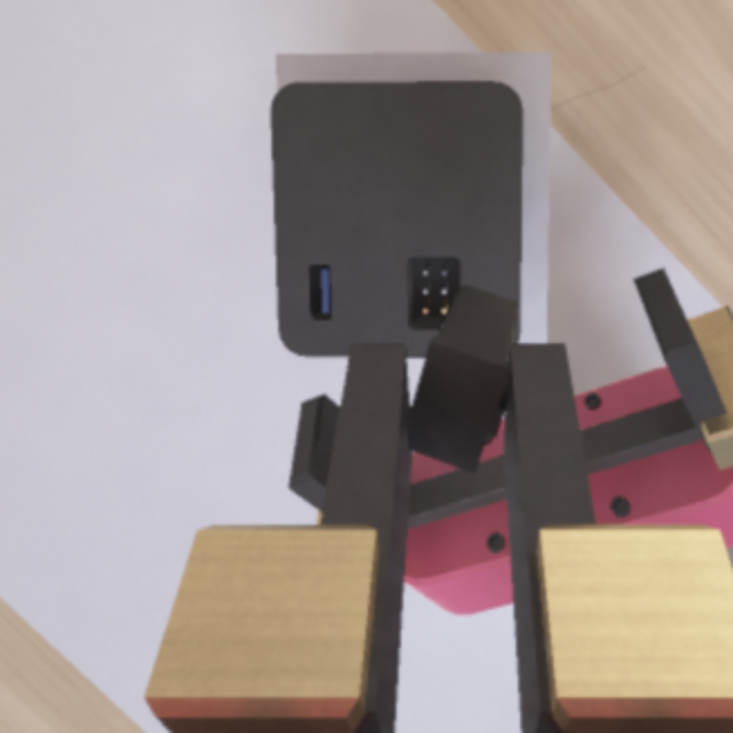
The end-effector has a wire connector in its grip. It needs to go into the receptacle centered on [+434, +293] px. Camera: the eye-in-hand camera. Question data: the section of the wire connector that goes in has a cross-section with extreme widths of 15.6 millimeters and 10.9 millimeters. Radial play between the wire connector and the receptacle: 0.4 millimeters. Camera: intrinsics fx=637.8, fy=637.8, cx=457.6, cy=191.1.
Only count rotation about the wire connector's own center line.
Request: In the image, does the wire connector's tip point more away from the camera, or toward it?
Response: Away
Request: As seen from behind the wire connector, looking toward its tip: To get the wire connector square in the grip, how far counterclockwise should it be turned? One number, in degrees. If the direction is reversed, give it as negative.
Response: 16
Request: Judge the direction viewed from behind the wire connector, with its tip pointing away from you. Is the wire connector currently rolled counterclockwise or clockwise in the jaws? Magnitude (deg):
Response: 16° clockwise
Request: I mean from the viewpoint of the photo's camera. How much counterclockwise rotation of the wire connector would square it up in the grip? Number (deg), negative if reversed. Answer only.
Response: 16
